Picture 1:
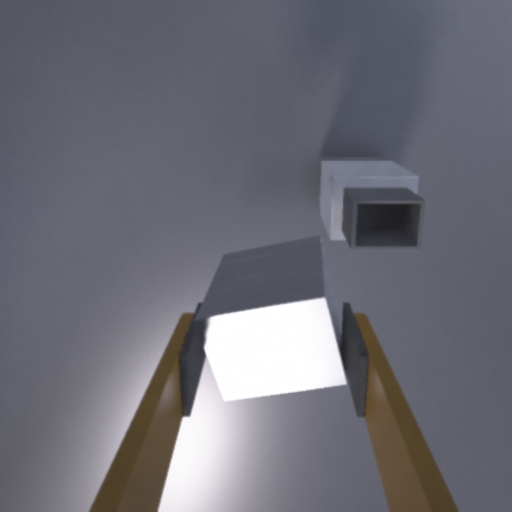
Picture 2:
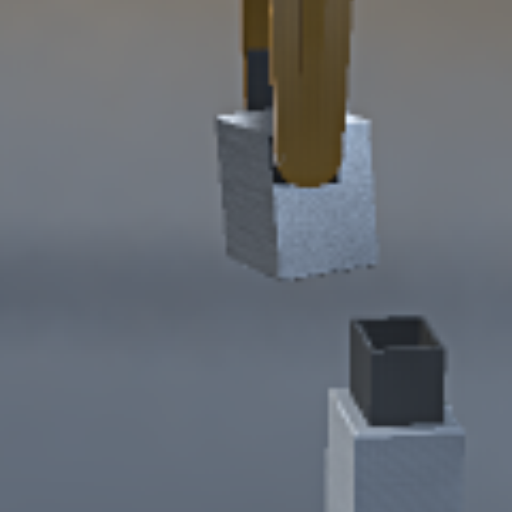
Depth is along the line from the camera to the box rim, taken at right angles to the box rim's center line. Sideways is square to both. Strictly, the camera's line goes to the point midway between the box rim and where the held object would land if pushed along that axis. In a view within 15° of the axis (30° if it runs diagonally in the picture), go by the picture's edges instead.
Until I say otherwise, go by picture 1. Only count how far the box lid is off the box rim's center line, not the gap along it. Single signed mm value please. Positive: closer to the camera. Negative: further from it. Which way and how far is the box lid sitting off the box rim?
-1.3
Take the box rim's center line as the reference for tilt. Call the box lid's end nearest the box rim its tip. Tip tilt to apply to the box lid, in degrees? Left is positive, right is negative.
+6°
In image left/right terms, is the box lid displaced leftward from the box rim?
Yes
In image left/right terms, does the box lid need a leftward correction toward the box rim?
No
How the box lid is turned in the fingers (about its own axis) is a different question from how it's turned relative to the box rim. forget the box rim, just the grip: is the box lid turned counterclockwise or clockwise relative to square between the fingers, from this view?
counterclockwise
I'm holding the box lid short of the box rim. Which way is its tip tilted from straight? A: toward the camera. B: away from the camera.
A
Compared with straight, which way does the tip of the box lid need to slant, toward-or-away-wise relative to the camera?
Away from the camera
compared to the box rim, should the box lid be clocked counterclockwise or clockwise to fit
clockwise
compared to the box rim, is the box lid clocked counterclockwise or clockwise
counterclockwise
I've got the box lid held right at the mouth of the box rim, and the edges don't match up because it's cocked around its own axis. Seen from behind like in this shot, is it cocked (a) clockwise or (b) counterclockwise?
b
